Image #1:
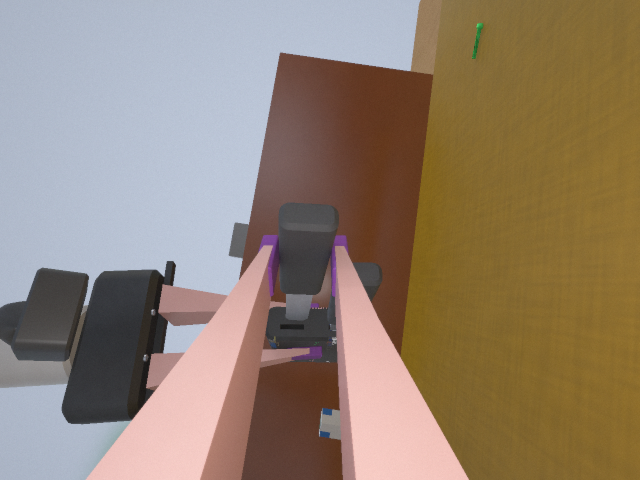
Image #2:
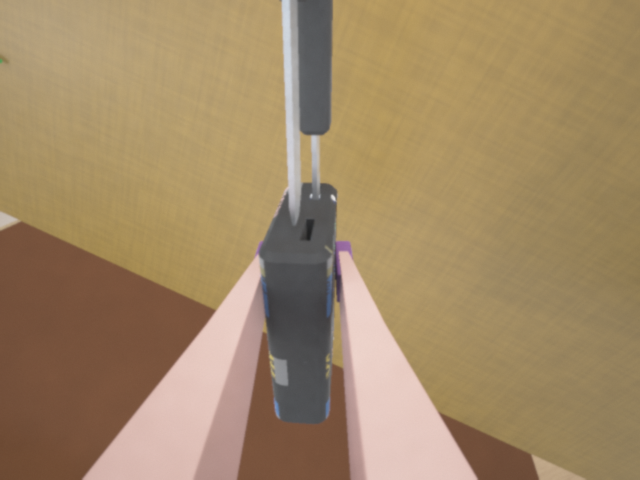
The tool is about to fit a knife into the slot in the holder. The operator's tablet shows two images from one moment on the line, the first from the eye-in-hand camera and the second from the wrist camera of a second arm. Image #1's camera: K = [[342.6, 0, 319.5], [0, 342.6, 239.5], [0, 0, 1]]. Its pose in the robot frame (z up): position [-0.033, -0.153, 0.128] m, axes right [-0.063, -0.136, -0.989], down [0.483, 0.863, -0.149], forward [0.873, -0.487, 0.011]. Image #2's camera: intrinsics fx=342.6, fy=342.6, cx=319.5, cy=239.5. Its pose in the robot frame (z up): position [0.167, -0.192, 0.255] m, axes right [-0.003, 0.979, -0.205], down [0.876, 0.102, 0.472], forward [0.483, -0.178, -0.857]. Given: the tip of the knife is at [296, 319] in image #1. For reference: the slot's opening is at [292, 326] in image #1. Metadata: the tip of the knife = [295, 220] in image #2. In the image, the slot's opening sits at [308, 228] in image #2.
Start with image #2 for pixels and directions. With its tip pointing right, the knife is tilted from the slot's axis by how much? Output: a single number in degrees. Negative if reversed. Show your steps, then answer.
Tip at [295, 220]
50 mm back along its center line: [292, 77]
If it were straight, that would be at [289, 77]
The difference has a component of 2.1 px right
At about 3.16 px/mm, that's 2.1 / 3.16 = 0.7 mm
Its rear end leans asin(0.7 / 50) = 1° that way, so its tip points left
Answer: -1
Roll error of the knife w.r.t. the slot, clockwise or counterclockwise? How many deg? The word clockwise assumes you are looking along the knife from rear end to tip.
0 degrees
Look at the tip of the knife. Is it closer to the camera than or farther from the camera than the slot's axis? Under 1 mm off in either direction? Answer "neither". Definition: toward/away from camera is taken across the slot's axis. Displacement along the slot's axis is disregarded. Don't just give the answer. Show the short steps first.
Image #2: tip at [295, 220], slot at [308, 228]
Image #1: tip at [296, 319], slot at [292, 326]
Let g be the gap along the axis, d the offset away from image #2's camera, and s the offset to the right in image #2
s ≈ -4.6 mm
In image #2 it looks 3.4 mm out along the axis: 0.88 g + 0.47 d + 0.01 s = 3.4
In image #1 it looks 3.8 mm across the axis (right is positive): 1.0 d - 0.03 s = 3.8
Solving: g = 2.0 mm, d = 3.7 mm
Answer: Farther
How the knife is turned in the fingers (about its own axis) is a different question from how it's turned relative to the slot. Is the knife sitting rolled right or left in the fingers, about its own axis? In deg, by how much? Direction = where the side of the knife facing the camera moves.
0 degrees
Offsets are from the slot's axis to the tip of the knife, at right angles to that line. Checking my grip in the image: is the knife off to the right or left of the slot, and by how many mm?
Left, 4.6 mm
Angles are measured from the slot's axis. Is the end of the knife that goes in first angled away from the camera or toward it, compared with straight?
toward
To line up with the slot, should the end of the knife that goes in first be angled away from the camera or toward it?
away
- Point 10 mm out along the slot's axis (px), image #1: [291, 323]
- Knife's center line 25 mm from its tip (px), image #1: [297, 309]
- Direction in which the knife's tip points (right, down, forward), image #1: [-0.09, 0.48, 0.87]
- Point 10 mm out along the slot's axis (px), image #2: [307, 204]
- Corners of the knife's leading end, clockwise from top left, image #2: [296, 214], [299, 214], [295, 225], [292, 225]
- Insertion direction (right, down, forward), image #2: [0.00, 0.86, 0.50]
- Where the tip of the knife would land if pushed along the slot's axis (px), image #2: [296, 224]
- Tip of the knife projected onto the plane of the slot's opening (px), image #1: [296, 320]
